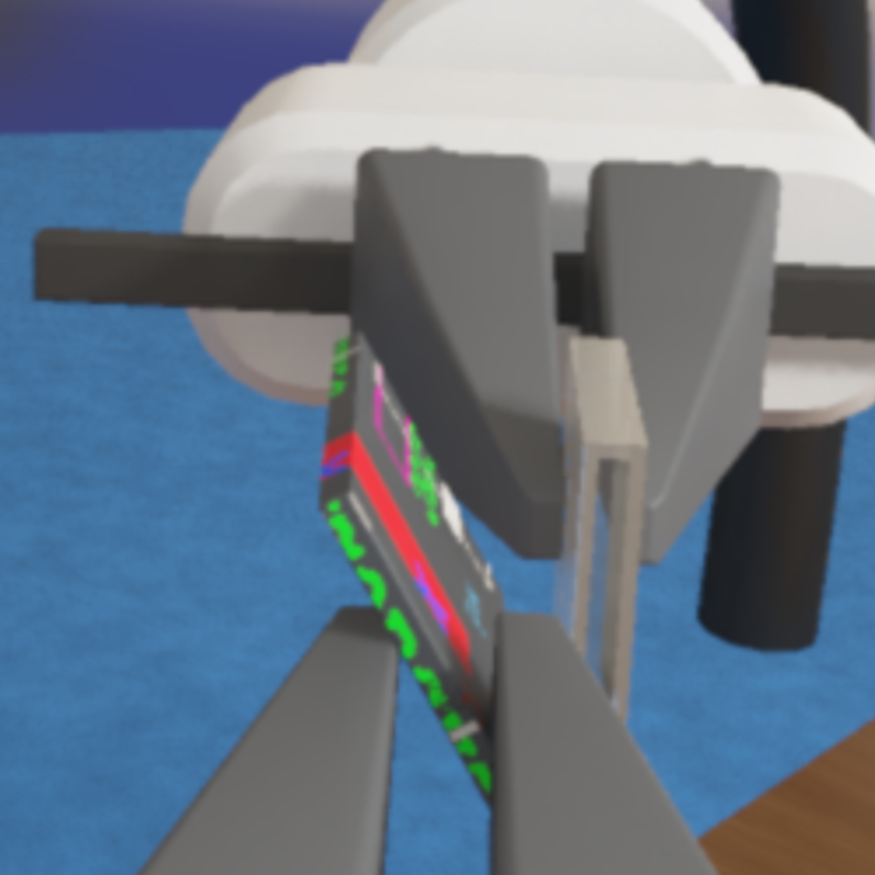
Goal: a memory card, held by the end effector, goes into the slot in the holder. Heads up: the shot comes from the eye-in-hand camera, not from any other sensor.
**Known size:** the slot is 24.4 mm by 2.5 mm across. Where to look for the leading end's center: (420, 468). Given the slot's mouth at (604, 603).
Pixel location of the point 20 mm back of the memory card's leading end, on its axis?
(425, 580)
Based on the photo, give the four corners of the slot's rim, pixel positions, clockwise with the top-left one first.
(598, 458), (630, 459), (609, 743), (579, 742)
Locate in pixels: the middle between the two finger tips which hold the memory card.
(447, 641)
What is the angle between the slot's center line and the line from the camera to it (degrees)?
28°
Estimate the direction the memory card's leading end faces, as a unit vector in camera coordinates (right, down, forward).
[-0.06, -0.18, 0.98]
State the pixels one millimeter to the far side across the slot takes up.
11.7
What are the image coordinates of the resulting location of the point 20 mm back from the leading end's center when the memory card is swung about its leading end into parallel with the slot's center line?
(408, 590)
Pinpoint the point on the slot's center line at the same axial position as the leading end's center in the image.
(605, 610)
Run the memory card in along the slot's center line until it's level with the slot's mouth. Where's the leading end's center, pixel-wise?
(420, 463)
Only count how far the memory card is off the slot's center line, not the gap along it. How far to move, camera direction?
12 mm away from the camera.
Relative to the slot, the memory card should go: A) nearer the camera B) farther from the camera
B
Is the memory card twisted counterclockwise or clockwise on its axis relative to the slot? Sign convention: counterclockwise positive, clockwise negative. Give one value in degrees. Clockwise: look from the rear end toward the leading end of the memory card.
30
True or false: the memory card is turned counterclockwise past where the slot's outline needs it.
True
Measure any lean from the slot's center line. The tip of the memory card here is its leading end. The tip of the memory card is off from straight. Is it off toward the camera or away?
away
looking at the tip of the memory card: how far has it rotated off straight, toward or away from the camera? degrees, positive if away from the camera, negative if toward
+2°
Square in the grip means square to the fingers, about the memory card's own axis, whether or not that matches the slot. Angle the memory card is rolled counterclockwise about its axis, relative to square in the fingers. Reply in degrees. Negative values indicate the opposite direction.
30
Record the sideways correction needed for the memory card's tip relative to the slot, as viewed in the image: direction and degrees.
Right, 3°
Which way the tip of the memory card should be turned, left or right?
It should be turned to the right.
